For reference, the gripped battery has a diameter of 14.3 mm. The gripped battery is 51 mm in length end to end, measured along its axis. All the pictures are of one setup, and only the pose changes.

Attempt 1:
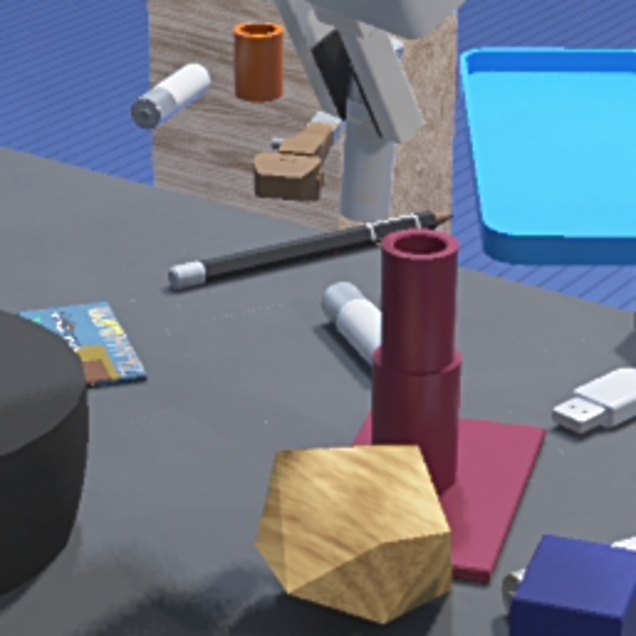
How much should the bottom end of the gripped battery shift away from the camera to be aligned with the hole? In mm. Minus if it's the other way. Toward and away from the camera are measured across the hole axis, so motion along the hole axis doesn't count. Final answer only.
-4.0
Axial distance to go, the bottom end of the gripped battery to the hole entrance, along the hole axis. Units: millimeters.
7.1 mm

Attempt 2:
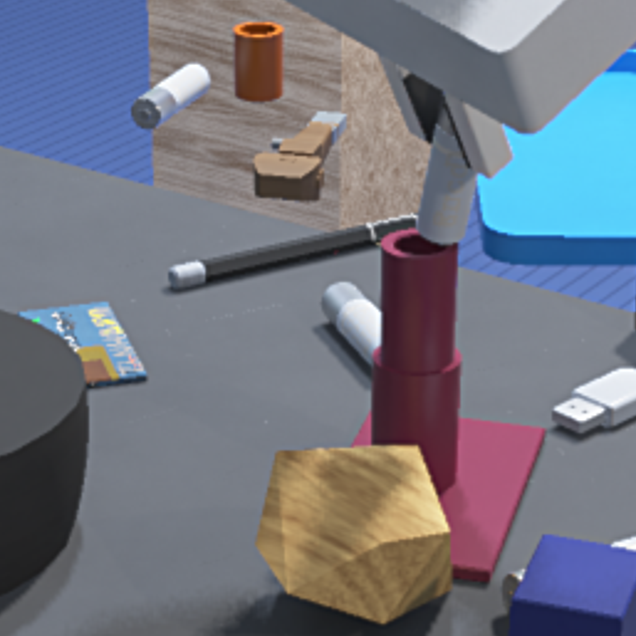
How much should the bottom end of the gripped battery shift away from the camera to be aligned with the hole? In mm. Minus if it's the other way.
-3.9
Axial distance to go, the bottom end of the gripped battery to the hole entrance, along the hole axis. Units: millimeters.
2.5 mm

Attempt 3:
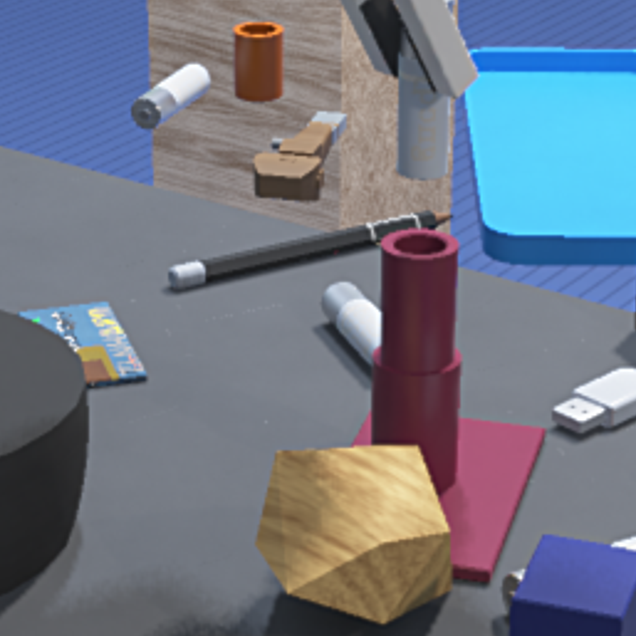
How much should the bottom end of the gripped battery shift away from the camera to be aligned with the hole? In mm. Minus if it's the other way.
0.0
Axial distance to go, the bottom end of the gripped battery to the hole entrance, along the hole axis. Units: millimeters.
21.5 mm

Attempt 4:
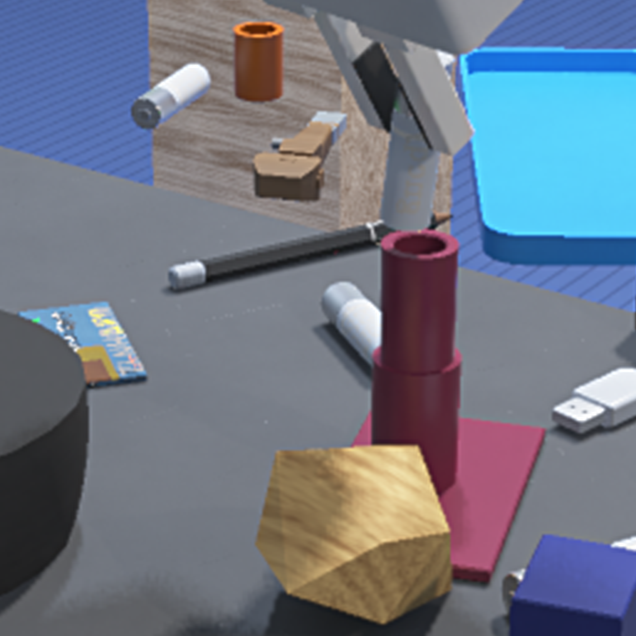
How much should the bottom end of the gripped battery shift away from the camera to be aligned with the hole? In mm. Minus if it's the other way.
+4.2
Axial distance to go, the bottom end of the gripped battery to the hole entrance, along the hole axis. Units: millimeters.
8.6 mm

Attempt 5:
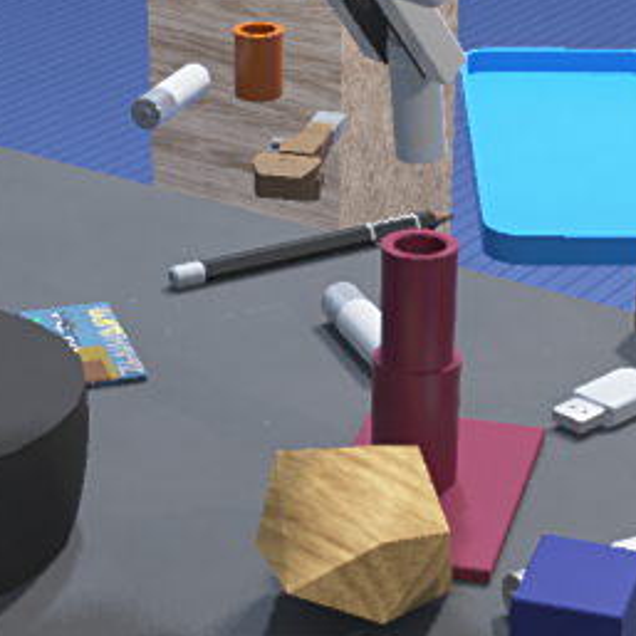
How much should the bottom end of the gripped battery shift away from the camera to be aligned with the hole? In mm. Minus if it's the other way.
-0.2
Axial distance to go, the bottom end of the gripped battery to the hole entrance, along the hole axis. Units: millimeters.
26.5 mm

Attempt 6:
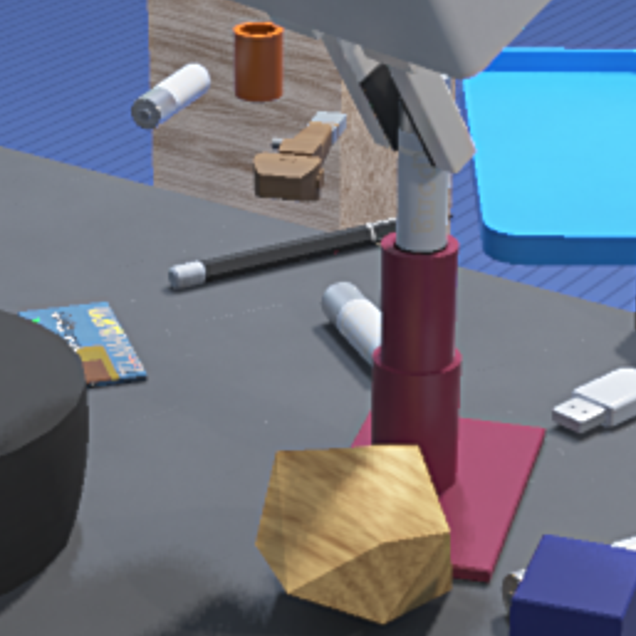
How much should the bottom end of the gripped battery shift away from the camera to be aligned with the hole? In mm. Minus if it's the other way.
+0.3
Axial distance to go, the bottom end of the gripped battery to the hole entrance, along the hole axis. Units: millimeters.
0.3 mm
